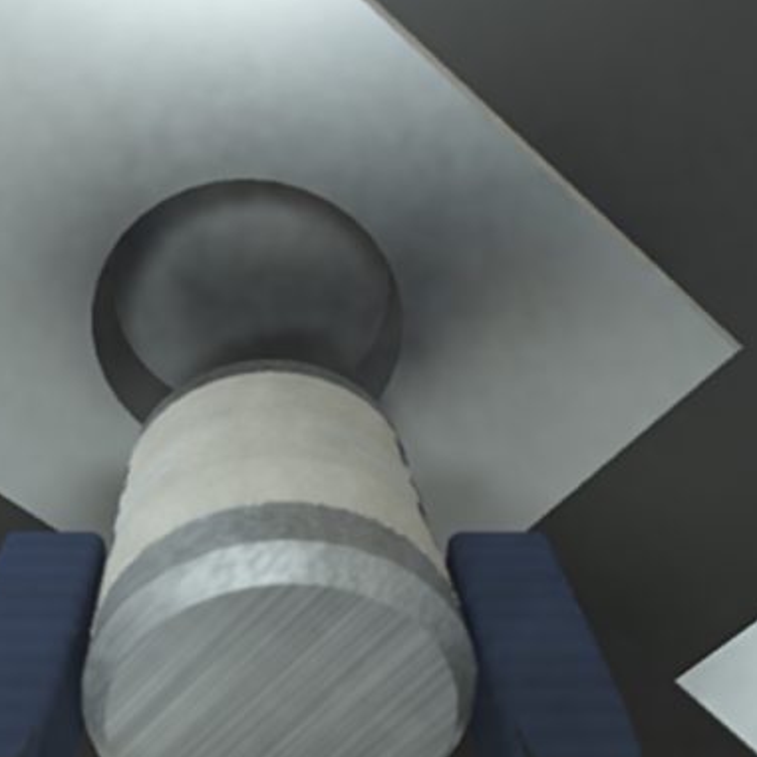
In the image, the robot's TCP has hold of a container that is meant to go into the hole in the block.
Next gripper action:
Swing the container's back end 3° left, pivoting on its leading end. Shift the container 2.8 mm left and 14.9 mm toward the camera. Then push it straight in.
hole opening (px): (247, 332)
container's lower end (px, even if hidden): (266, 474)
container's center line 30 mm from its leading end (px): (281, 696)
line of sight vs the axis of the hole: 24°
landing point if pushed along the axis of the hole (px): (267, 450)
